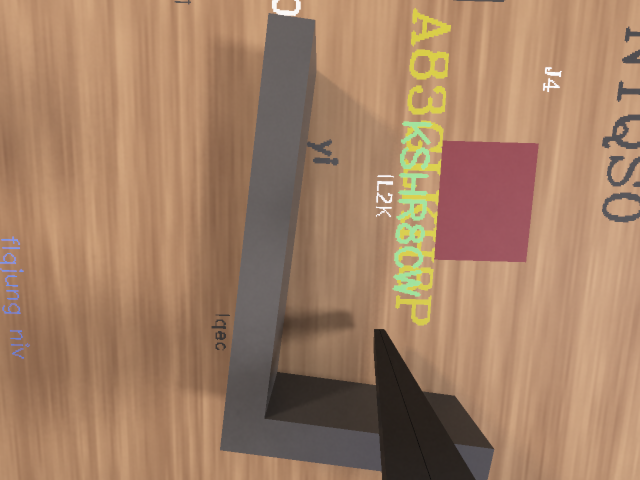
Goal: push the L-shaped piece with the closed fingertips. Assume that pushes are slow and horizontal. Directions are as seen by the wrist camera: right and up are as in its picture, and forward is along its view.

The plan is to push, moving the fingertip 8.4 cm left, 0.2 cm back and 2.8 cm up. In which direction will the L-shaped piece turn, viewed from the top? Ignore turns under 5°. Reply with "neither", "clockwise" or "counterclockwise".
neither
